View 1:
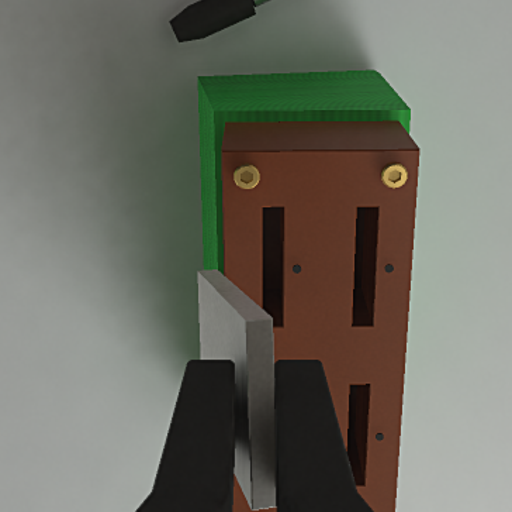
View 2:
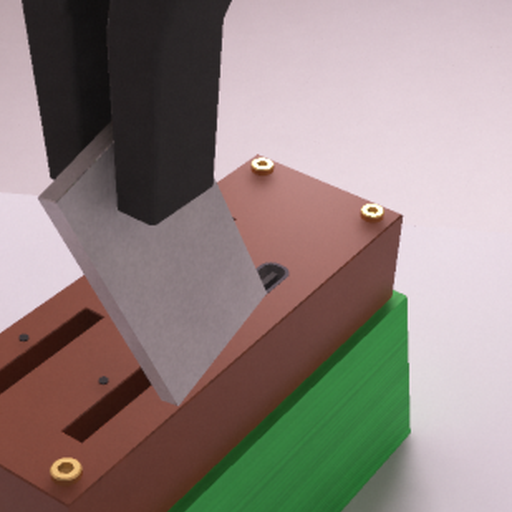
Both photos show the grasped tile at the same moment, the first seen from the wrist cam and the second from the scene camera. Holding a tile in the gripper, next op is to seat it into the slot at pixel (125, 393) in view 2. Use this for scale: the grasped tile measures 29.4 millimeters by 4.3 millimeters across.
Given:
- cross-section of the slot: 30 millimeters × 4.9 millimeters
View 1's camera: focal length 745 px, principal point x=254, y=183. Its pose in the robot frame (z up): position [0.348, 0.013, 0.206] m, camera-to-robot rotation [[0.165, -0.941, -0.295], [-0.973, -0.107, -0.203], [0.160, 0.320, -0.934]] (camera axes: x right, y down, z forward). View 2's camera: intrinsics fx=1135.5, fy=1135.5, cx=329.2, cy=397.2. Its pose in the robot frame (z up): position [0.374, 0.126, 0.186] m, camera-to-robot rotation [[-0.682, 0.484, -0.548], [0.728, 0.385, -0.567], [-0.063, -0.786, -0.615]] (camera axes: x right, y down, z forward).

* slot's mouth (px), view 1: x=272, y=268
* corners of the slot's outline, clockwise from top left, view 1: x=262, y=207, x=284, y=207, x=283, y=326, x=262, y=326
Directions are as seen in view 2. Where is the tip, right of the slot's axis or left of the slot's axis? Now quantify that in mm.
right, 17 mm
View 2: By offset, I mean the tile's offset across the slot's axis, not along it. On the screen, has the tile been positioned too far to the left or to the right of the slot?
It has been positioned too far to the right.
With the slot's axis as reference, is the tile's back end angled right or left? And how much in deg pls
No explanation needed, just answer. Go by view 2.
left, 21°
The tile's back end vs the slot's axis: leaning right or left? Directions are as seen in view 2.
left
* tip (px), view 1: x=209, y=337
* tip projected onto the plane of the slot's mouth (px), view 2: x=215, y=394
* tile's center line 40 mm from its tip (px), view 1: x=249, y=395
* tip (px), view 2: x=215, y=346
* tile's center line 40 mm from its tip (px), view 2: x=130, y=183
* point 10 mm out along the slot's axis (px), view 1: x=274, y=288
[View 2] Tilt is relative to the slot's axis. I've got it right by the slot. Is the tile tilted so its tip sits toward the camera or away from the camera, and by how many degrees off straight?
Tip away from the camera, 4°
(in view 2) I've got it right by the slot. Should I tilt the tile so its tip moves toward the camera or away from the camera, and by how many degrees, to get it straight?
Tip toward the camera, 4°
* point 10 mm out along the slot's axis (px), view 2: x=122, y=354
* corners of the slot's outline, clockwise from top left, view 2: x=61, y=431, x=164, y=348, x=183, y=357, x=81, y=442
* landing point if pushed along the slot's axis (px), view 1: x=212, y=309
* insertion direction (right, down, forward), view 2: [-0.07, 0.73, 0.68]
